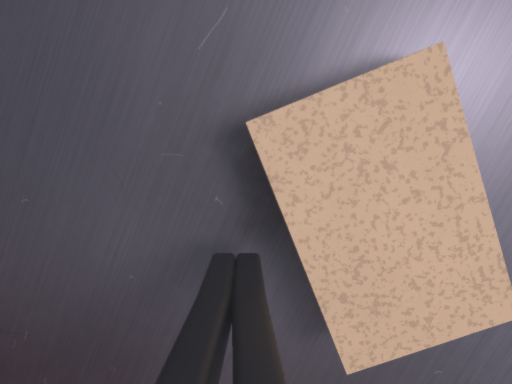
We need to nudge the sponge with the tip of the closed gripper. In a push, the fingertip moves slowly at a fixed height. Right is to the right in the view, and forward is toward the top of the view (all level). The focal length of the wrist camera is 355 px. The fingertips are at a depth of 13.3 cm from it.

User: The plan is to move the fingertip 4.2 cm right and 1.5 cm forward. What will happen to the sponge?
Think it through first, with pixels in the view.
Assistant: The push goes from (236, 268) to (351, 230).
In the view, it goes mostly right.
The center of mass is at (377, 214). Projected to the push's height, it's at (383, 219).
The push's line passes through the center of mass.
Pushing right, through the center of mass, slides it with almost no turn.
Answer: It slides along with almost no turn.
